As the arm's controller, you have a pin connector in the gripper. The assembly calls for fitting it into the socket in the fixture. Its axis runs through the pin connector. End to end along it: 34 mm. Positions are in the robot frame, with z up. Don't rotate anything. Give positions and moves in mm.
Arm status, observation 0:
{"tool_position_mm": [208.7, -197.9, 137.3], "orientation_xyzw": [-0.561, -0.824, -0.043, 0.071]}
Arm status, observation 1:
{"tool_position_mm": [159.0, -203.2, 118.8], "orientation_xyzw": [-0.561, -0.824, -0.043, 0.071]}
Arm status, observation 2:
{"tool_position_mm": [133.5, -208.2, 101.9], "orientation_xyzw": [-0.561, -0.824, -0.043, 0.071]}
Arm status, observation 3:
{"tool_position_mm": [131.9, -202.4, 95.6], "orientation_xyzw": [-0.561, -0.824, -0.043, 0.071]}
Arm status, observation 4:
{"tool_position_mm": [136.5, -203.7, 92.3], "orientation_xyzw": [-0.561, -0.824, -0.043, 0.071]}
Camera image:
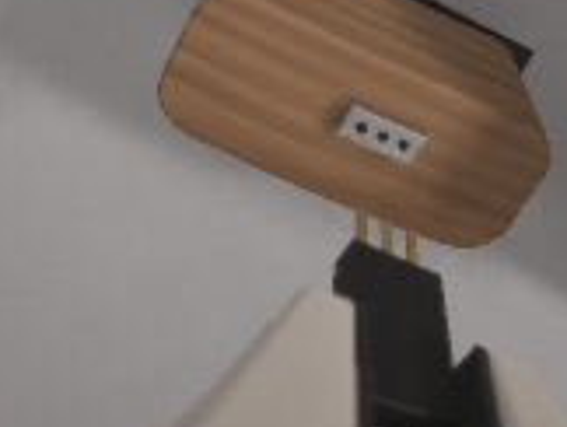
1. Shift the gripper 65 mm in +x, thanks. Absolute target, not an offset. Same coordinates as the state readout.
[201.5, -203.7, 92.3]
